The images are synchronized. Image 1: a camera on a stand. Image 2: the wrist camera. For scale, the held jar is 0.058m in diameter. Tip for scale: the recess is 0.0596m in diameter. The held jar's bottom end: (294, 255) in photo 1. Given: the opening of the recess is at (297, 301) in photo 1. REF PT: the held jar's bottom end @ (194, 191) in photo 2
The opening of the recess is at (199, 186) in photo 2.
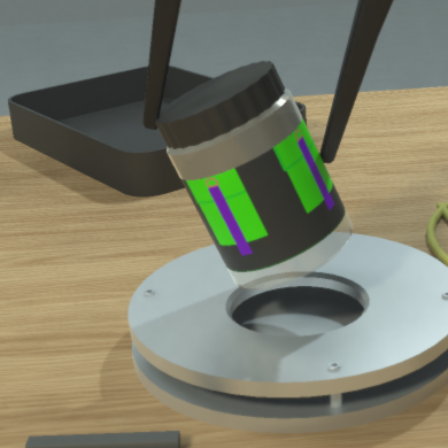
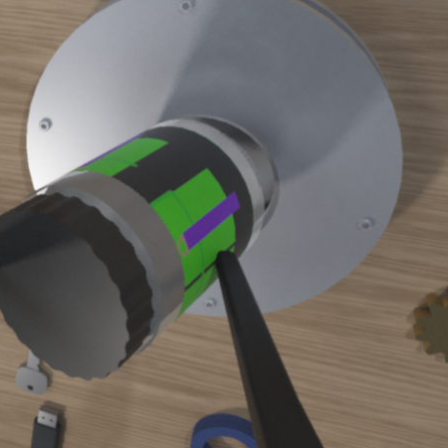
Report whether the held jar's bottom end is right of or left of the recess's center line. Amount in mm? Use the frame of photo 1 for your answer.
0 mm
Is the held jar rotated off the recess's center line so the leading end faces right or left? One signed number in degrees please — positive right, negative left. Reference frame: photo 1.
21.7
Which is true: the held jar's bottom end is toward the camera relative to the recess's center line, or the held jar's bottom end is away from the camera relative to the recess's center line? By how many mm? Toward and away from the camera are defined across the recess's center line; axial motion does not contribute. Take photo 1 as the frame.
away, 8 mm
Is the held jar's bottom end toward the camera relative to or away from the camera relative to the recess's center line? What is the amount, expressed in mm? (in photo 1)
away, 8 mm
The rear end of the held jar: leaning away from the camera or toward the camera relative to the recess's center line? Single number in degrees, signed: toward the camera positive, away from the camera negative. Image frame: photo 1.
-1.1
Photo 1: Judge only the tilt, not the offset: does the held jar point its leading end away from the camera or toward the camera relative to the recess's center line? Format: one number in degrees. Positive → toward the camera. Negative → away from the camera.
1.1
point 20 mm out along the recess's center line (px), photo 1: (295, 260)
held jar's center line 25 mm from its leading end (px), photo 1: (270, 207)
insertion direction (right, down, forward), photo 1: [0.06, 0.93, 0.37]
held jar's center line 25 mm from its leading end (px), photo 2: (158, 218)
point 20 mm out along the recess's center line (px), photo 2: (191, 211)
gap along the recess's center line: 19 mm
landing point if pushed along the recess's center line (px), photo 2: (201, 168)
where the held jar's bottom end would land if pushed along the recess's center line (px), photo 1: (296, 293)
